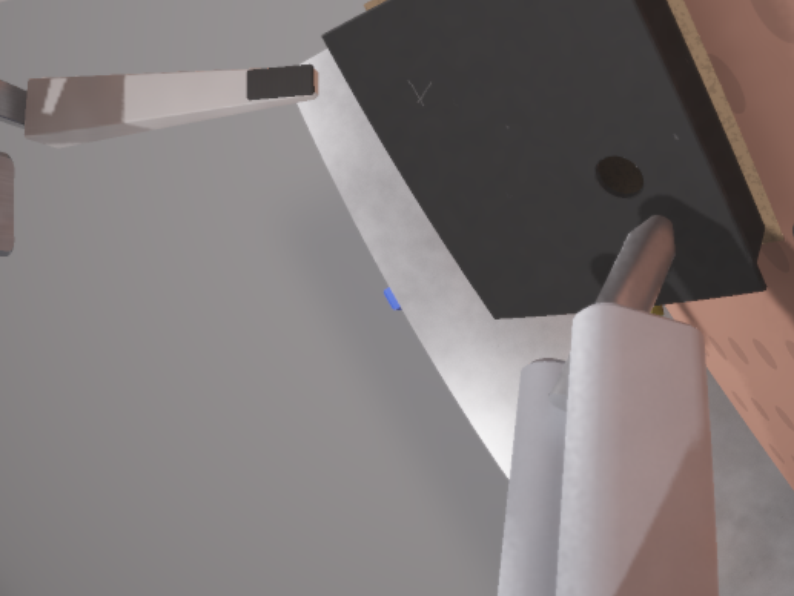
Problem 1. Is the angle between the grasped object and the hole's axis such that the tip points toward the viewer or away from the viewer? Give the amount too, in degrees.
13 degrees toward

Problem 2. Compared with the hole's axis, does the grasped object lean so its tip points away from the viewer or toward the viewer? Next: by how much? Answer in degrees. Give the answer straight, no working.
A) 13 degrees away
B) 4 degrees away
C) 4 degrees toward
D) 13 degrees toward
D

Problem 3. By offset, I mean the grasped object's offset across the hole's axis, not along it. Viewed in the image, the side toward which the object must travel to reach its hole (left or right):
Left
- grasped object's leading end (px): (661, 223)
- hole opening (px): (618, 178)
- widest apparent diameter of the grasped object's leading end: 24 px
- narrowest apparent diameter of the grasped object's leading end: 14 px
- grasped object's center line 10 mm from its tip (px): (643, 263)
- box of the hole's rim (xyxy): [595, 157, 643, 198]
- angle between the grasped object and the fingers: 21 degrees
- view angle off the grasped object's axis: 54 degrees
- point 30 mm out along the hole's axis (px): (562, 273)
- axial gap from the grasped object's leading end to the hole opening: 9 mm
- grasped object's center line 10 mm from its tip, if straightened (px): (645, 256)
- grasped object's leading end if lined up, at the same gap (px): (604, 202)
